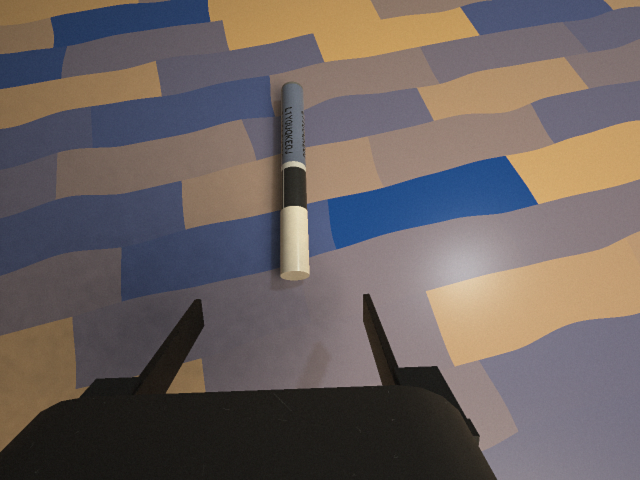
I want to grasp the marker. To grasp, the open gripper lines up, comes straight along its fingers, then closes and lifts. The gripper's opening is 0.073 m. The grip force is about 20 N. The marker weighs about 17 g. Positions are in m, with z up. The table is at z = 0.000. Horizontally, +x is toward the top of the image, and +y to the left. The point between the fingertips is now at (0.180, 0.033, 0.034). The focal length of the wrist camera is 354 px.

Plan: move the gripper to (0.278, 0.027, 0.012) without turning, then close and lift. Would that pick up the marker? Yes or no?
Yes
